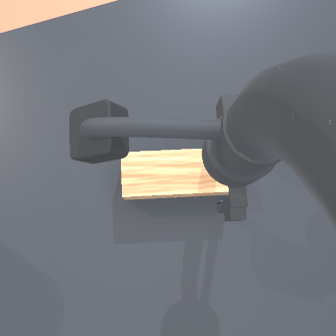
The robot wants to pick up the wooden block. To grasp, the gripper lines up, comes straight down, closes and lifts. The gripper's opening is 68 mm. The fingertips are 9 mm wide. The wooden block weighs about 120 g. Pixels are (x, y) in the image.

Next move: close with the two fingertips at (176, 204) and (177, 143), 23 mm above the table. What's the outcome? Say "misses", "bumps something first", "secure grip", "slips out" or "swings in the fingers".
secure grip
